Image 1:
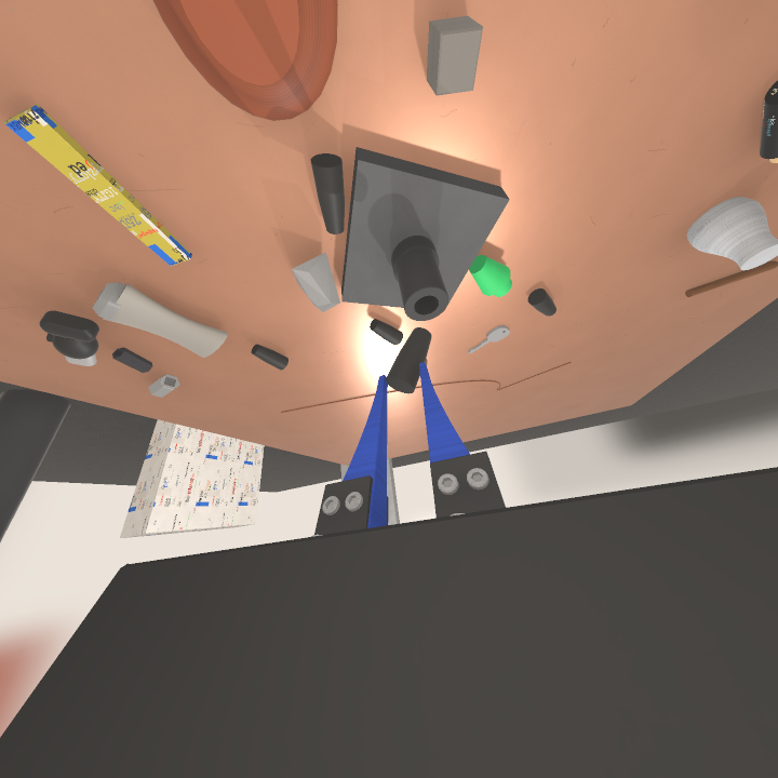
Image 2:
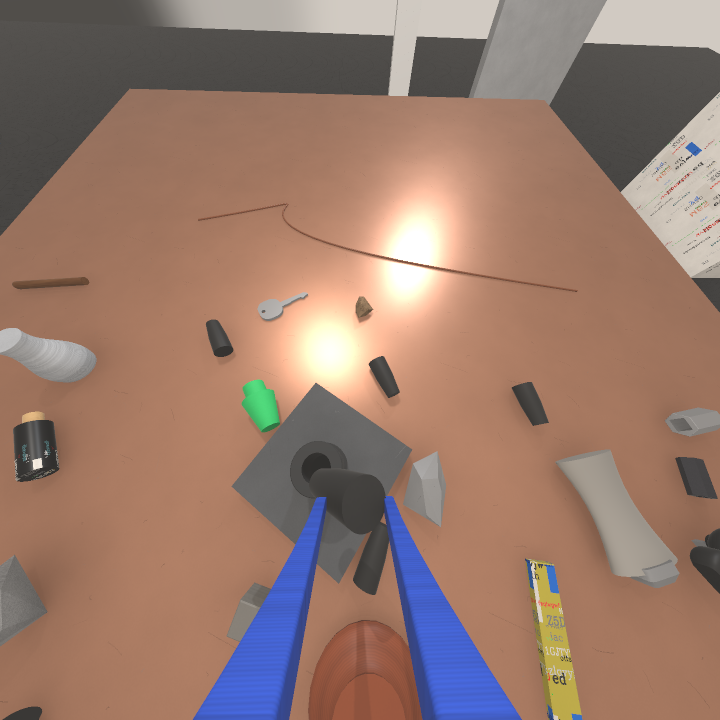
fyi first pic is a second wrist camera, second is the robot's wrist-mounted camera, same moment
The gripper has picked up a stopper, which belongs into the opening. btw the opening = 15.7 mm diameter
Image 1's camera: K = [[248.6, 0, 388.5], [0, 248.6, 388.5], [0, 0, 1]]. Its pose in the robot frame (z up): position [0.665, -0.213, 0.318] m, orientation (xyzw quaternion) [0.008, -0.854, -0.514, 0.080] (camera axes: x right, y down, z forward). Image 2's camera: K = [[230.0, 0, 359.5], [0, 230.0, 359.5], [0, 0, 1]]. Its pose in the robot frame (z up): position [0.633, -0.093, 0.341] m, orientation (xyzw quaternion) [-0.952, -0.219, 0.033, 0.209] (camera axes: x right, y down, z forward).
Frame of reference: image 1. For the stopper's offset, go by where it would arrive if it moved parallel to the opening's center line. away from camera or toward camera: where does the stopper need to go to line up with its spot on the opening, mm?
away from camera, 5 mm
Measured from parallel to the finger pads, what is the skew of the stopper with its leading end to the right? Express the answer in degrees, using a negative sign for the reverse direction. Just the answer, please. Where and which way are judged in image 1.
30
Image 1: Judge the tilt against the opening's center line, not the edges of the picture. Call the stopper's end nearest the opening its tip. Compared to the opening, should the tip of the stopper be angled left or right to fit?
Left.
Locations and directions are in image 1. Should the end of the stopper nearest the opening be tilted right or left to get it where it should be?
left
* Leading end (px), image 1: (422, 334)
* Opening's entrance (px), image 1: (426, 305)
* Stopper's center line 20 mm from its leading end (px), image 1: (409, 362)
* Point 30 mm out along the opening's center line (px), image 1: (436, 343)
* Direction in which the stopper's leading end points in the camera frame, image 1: [0.39, -0.85, 0.36]
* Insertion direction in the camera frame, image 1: [-0.13, -0.88, 0.46]
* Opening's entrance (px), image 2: (316, 468)
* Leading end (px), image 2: (321, 482)
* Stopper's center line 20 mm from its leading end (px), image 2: (343, 492)
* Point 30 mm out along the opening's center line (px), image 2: (306, 469)
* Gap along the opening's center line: 24 mm
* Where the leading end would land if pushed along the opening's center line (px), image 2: (327, 479)
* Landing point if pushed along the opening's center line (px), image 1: (414, 303)
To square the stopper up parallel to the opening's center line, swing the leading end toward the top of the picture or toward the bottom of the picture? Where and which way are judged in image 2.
Down
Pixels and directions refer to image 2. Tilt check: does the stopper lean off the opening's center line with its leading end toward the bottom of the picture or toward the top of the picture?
Up
